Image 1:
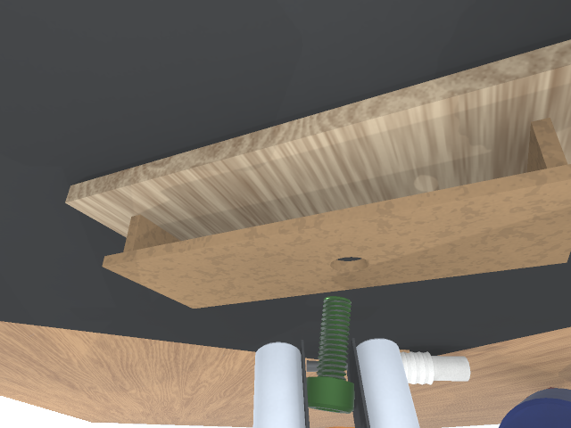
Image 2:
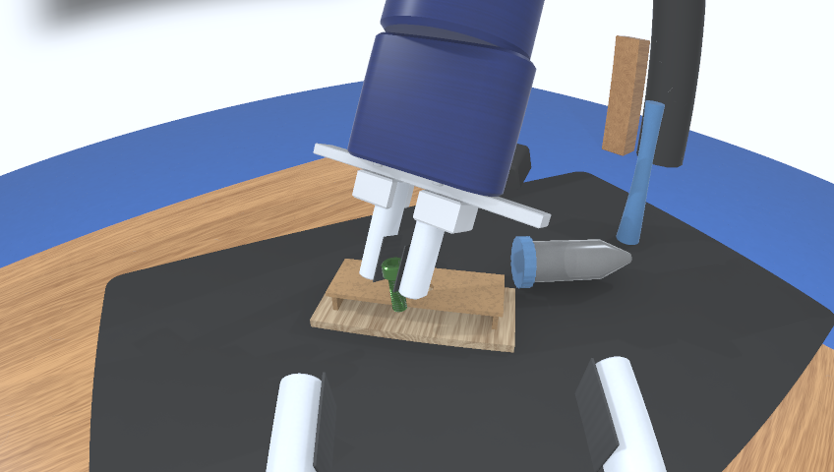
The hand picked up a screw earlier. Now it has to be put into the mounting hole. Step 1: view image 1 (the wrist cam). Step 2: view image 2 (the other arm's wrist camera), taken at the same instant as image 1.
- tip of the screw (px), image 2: [399, 308]
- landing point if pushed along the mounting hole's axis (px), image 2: [399, 308]
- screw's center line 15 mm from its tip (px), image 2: [396, 284]
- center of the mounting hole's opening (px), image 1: [349, 264]
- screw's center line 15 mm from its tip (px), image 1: [332, 355]
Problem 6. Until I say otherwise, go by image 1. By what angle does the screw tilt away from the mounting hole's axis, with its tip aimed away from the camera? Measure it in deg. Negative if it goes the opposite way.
0
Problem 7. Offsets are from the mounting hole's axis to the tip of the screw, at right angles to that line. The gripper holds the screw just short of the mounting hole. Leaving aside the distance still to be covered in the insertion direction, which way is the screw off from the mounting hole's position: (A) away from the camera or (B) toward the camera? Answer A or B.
A
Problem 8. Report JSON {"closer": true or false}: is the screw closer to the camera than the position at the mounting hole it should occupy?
{"closer": false}
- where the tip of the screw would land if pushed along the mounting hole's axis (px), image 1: [337, 298]
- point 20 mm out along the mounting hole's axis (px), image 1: [355, 355]
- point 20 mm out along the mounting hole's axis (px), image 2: [426, 257]
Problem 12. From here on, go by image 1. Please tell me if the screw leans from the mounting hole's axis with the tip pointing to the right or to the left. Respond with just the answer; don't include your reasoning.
right
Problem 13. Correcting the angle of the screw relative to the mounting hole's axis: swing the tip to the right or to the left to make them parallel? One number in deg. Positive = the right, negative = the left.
-7
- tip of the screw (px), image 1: [337, 300]
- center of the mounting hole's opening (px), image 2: [425, 287]
